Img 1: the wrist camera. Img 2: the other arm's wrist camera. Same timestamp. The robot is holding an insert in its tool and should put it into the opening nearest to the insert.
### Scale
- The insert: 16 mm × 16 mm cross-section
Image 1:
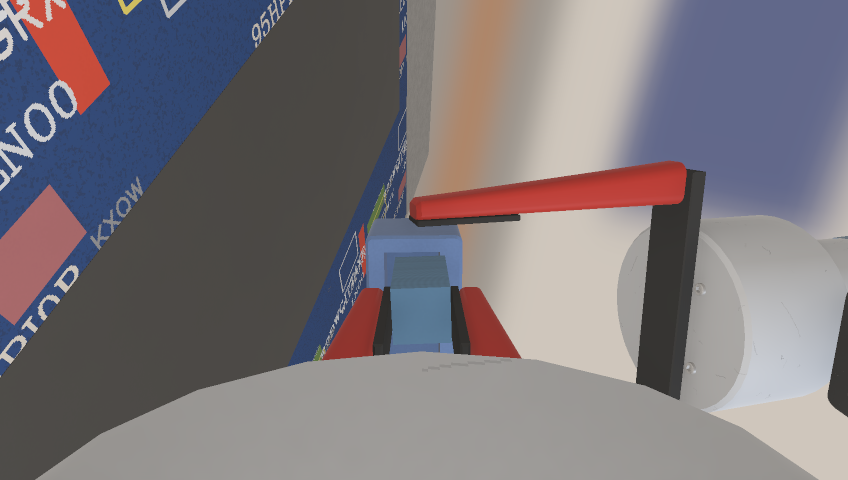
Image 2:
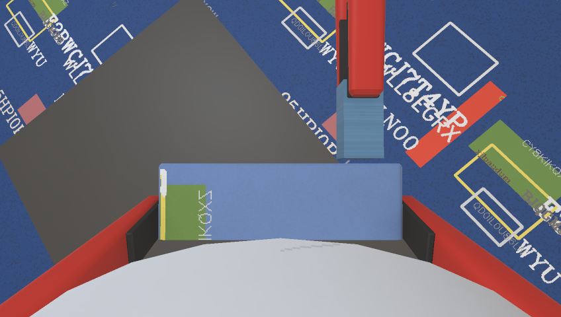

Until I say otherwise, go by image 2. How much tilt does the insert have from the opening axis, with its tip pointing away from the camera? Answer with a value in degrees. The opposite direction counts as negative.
0

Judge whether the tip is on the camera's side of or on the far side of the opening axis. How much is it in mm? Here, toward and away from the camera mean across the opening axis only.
2.8 mm to the camera's side

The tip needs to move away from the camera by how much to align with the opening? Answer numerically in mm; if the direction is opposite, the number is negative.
2.8

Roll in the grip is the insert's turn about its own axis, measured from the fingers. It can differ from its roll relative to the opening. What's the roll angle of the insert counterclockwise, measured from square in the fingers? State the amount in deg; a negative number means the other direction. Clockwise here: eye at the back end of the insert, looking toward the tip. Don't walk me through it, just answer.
2

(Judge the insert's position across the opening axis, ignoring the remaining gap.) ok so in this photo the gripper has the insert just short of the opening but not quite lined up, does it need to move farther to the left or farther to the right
farther to the left

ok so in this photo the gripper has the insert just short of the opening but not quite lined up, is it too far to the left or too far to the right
too far to the right

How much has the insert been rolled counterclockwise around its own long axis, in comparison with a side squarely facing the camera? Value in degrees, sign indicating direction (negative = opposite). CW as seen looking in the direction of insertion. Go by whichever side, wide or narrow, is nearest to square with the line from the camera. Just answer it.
14

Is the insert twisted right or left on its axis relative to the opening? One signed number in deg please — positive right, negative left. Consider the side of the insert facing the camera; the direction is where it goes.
2

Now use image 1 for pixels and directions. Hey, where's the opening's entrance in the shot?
(412, 279)

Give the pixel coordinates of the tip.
(421, 280)

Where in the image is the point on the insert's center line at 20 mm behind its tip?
(421, 301)

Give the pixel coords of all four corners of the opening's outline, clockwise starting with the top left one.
(383, 252), (439, 252), (439, 304), (385, 305)

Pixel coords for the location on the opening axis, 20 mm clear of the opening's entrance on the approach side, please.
(411, 299)

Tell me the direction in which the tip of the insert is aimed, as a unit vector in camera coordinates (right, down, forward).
[-0.01, -0.24, 0.97]

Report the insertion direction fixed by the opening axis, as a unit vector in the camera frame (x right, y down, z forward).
[-0.01, -0.24, 0.97]

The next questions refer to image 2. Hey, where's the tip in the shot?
(359, 158)

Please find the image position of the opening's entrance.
(356, 163)

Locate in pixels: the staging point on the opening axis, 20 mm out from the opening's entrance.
(356, 117)

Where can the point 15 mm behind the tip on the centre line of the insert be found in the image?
(358, 122)

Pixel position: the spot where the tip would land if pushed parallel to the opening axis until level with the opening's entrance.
(359, 163)

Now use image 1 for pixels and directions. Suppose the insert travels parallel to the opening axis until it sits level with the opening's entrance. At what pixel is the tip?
(421, 277)

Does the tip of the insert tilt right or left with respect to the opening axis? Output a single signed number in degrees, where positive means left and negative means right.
0
